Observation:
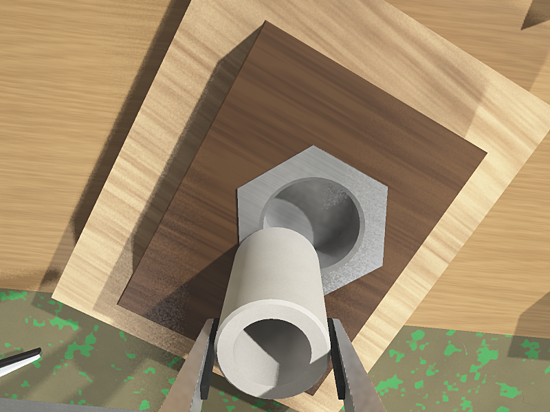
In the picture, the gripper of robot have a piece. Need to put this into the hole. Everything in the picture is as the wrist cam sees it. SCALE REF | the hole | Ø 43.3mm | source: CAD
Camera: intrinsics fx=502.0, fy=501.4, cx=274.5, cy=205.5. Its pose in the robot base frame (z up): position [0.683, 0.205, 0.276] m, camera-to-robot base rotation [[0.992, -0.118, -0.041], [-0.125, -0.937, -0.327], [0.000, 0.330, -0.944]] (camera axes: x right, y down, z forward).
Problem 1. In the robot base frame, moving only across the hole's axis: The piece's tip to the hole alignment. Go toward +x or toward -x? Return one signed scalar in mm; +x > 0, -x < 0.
17.9
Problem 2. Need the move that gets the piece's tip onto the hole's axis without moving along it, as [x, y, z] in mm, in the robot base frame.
[17.9, 16.1, 0.0]
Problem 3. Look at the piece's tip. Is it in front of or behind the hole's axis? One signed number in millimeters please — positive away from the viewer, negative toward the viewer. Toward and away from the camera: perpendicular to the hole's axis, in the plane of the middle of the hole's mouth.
16.7
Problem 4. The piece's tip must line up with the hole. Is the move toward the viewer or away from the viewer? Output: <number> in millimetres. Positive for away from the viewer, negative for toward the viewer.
-16.7
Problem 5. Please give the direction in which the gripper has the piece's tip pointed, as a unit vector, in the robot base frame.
[0.02, -0.02, -1.00]
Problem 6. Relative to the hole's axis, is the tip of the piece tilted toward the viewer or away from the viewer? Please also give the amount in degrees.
away, 1°
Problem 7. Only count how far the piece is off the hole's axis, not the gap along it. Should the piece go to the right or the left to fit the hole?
It should go to the right.
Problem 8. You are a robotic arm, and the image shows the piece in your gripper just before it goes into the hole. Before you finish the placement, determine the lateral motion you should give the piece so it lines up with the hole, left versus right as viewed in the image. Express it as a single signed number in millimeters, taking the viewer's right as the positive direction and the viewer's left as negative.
+17.4 mm
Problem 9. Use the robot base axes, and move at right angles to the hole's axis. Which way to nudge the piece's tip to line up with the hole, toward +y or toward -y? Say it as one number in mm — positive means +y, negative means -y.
16.1
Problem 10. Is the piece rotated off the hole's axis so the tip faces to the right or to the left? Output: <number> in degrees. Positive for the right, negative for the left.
1
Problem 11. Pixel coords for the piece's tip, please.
[276, 267]
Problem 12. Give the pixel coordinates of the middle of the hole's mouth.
[311, 228]
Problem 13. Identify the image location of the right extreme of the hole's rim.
[360, 224]
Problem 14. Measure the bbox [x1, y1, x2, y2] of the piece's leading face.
[233, 227, 318, 304]
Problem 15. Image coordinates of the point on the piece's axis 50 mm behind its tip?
[273, 327]
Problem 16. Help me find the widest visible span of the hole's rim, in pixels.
97 px
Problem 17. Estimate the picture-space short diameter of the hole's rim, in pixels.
90 px
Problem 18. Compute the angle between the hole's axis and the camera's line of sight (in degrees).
22°
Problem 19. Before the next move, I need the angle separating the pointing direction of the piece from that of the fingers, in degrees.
2°
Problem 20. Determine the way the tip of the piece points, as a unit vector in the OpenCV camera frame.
[0.02, -0.32, 0.95]
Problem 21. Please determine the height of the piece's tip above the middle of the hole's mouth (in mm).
1.9 mm
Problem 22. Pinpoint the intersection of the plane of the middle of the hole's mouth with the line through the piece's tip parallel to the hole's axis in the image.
[276, 265]
